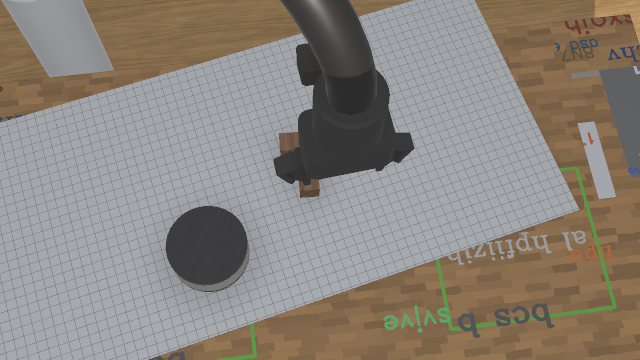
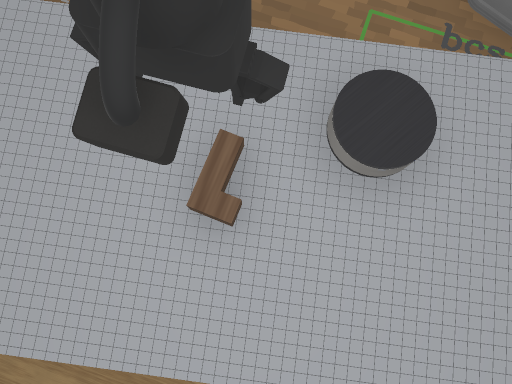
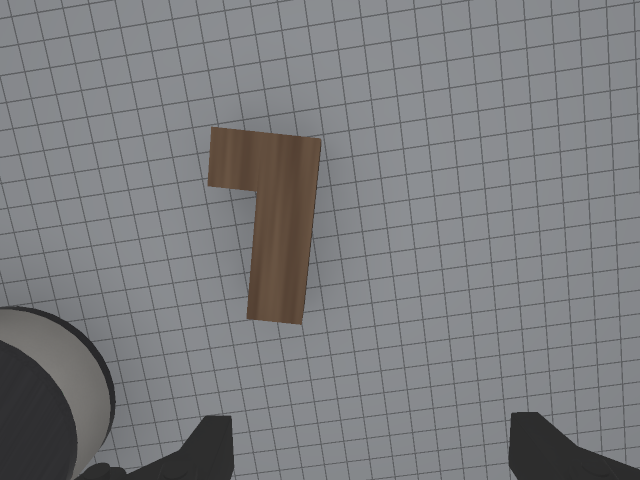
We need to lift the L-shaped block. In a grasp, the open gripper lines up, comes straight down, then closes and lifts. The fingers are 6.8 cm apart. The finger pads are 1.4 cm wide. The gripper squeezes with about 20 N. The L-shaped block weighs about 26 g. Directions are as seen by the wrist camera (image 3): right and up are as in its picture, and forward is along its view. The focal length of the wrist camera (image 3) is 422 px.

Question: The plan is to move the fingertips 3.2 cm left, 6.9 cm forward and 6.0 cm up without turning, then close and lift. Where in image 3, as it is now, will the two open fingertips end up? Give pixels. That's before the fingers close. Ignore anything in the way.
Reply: (190, 214) and (355, 212)

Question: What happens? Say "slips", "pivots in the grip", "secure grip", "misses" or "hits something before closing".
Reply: secure grip

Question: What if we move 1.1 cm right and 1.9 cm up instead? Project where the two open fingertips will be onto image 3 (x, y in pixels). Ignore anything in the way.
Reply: (278, 367) and (555, 364)

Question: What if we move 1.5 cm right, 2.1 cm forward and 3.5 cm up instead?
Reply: (298, 291) and (529, 287)
